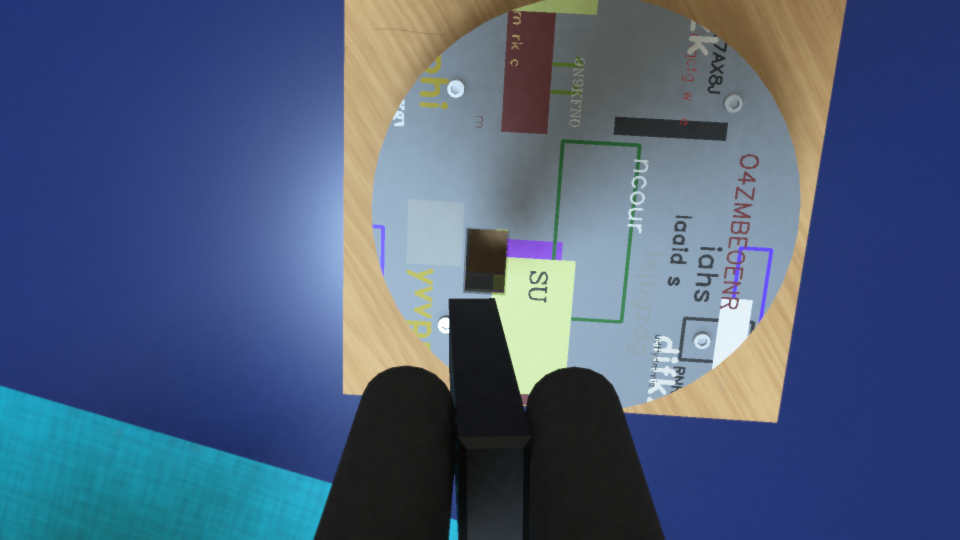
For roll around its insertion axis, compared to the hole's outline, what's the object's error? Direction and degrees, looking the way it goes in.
Counterclockwise 3°
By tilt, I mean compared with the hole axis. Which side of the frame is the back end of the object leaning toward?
Right
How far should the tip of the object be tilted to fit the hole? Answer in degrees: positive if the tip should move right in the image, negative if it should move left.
+5°
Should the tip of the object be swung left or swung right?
It should be swung right.
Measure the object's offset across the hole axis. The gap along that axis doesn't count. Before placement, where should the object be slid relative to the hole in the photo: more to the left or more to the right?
It should be slid more to the right.
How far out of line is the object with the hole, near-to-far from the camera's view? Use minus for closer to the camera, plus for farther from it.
+2.5 mm
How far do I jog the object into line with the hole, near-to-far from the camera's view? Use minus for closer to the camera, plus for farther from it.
-2.5 mm
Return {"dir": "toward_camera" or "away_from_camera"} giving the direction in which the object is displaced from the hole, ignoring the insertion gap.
{"dir": "away_from_camera"}
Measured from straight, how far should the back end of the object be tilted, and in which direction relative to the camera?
4°, away from the camera
